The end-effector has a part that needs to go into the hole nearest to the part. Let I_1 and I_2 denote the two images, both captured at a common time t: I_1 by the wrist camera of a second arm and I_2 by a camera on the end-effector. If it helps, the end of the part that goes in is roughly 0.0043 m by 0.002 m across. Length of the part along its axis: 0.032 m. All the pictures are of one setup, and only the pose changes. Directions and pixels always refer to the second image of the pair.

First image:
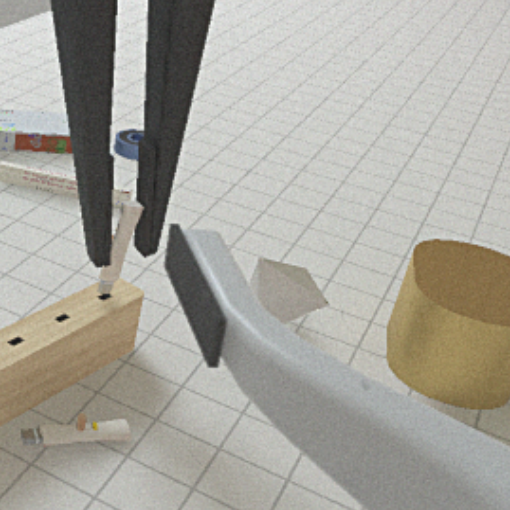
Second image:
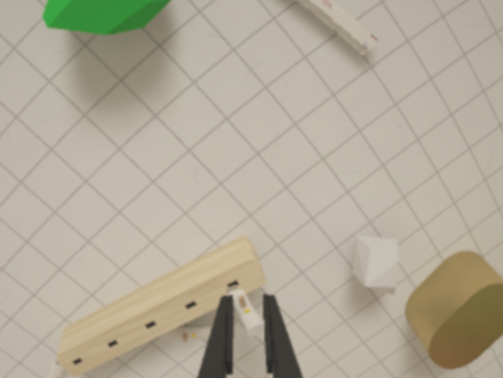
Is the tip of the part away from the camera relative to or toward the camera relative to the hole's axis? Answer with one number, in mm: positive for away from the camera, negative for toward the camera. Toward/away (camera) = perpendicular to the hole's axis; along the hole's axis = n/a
+0.4

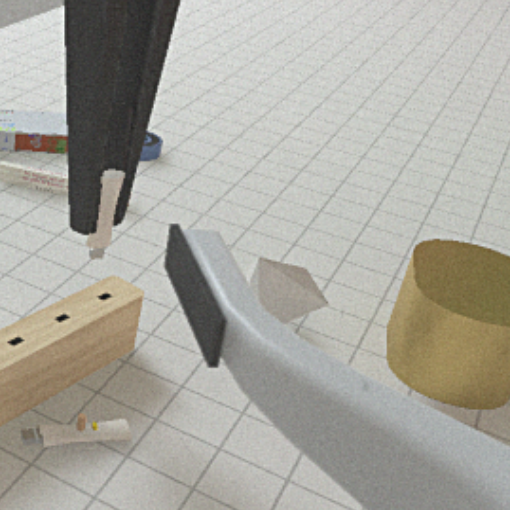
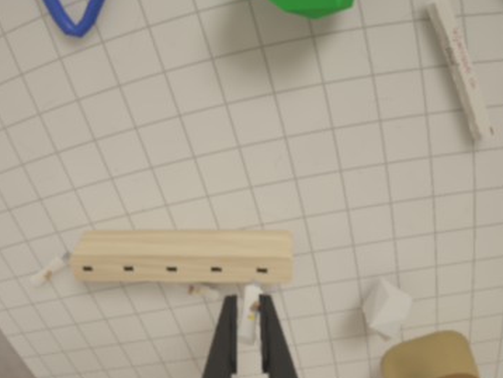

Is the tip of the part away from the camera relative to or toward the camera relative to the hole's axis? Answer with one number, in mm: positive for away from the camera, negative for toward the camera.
-4.4

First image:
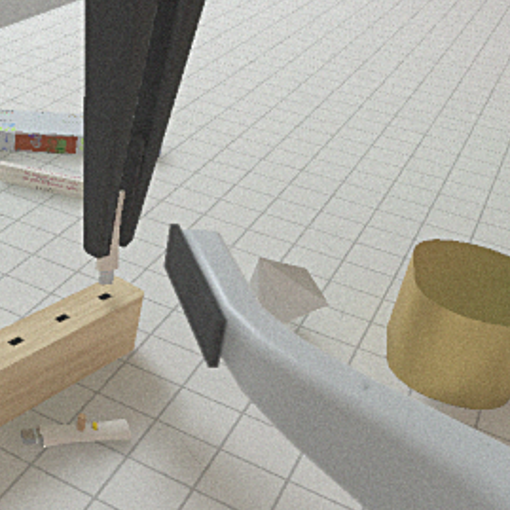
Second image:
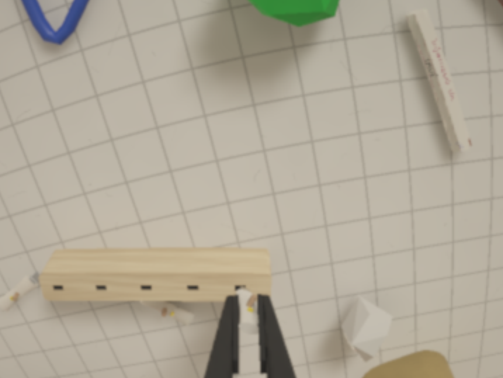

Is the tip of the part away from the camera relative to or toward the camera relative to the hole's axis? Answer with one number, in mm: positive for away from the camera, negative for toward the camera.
-1.7
